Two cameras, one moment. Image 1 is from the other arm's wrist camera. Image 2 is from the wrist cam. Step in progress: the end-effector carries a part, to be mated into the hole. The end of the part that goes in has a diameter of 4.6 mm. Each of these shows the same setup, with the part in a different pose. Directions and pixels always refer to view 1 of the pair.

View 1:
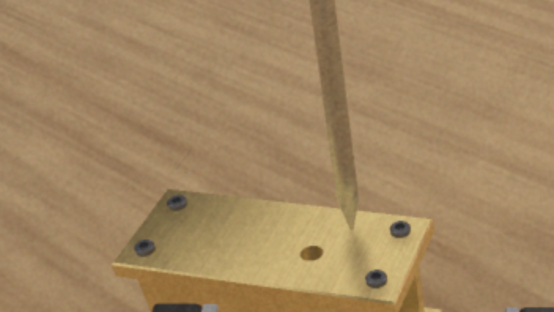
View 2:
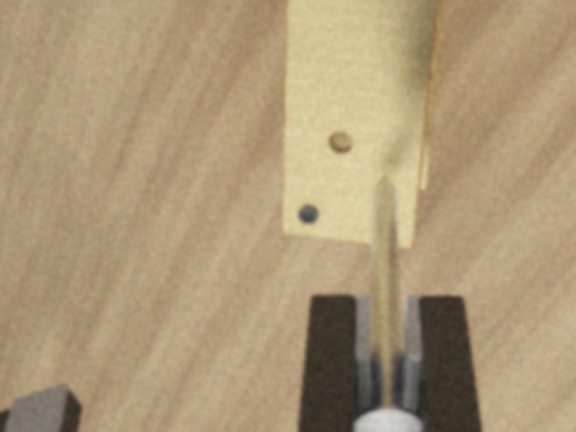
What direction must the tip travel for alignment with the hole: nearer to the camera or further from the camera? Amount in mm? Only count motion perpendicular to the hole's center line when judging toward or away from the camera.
5.1 mm nearer
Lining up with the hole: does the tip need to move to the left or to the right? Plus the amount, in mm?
9.2 mm left
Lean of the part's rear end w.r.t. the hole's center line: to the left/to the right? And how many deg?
2.3 degrees right
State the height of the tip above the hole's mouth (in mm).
0.2

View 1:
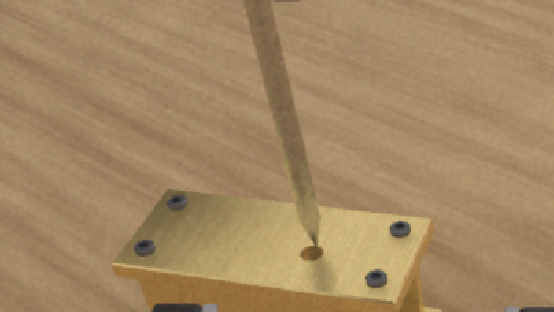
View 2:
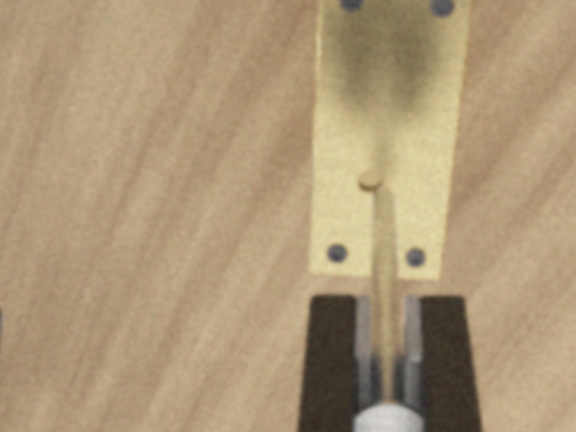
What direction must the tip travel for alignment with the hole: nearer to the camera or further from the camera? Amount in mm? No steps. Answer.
2.2 mm nearer
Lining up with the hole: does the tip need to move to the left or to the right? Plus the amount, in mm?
1.3 mm left
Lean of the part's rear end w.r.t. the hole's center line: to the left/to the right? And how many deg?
1.5 degrees left
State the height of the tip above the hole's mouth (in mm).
0.2
